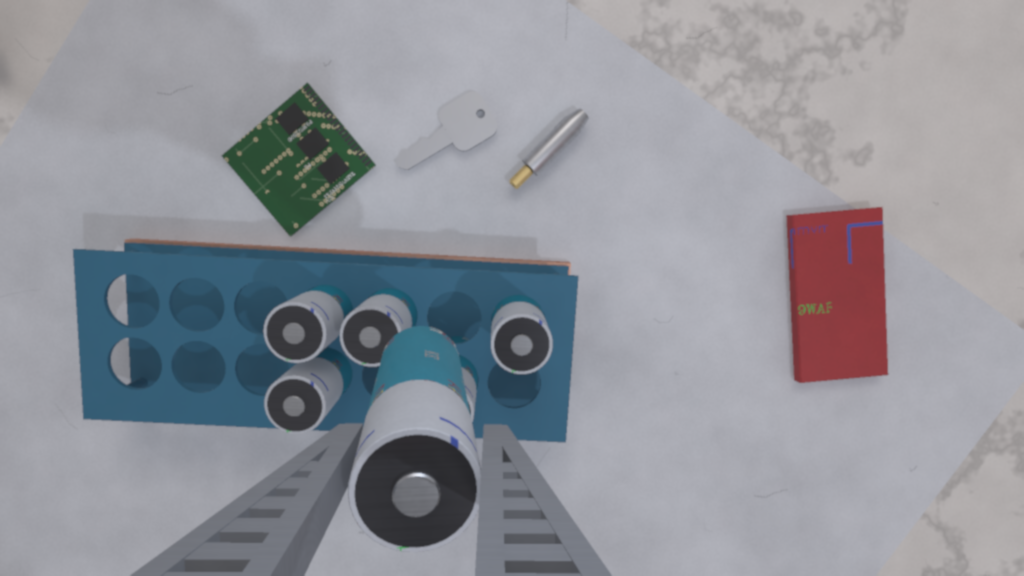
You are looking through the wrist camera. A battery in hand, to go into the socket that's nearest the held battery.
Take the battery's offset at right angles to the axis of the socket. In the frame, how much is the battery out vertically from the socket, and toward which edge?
3.6 mm, toward the top edge
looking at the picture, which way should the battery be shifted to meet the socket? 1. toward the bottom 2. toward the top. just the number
1
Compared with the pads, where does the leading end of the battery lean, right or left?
Left
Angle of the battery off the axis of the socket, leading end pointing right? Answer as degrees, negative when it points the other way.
-7
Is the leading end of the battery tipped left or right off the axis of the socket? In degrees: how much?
7 degrees left
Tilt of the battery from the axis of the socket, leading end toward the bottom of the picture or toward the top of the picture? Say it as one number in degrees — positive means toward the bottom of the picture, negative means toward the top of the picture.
-1
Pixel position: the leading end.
[420, 363]
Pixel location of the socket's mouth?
[454, 318]
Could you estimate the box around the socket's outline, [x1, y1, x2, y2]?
[427, 291, 481, 344]
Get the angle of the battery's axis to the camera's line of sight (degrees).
17
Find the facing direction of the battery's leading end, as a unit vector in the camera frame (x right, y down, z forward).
[-0.12, -0.17, 0.98]
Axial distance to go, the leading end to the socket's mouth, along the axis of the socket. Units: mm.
Can't tell exactly when looking along the axis: roughly 59 to 84 mm. A side view would help.
